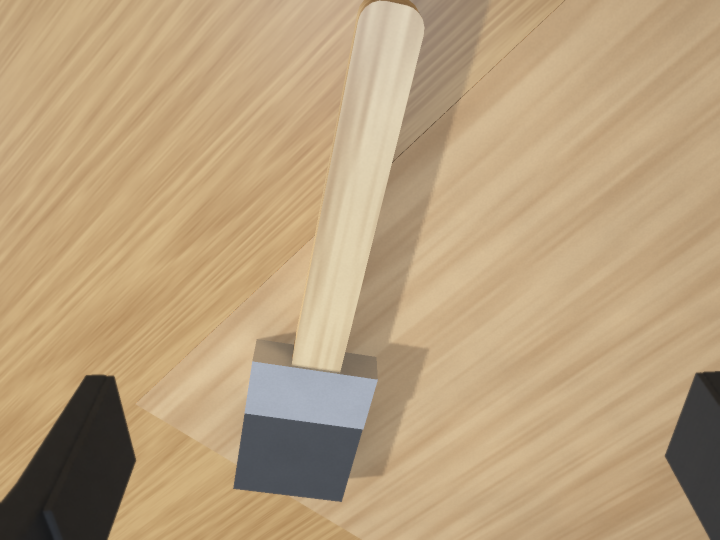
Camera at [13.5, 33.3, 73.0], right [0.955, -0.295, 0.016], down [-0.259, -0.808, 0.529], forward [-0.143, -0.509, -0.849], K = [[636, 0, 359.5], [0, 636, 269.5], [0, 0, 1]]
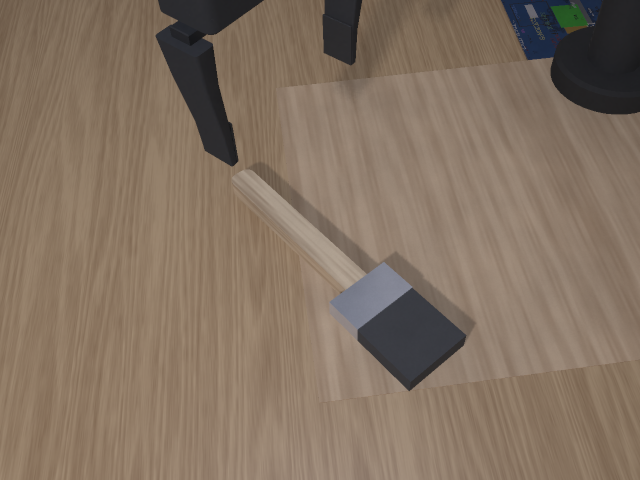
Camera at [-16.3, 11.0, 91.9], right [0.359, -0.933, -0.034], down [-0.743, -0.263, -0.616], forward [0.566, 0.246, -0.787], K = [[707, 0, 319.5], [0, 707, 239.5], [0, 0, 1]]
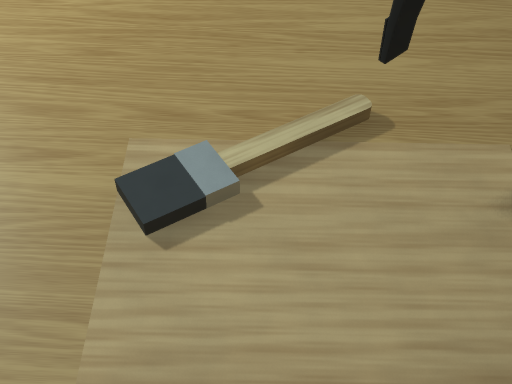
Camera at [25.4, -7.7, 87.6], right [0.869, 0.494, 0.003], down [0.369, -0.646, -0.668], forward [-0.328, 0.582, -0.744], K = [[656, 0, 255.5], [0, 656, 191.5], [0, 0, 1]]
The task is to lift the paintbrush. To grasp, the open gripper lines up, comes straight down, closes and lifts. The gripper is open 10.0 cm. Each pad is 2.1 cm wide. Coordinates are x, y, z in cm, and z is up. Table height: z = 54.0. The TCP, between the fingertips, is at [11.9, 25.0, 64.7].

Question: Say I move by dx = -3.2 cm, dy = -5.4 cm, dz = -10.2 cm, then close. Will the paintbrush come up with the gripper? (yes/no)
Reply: yes

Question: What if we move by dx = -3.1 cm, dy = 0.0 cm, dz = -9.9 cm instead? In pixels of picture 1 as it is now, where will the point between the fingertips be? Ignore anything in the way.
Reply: [286, 215]

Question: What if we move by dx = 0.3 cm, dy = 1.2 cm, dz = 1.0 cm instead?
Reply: [407, 410]
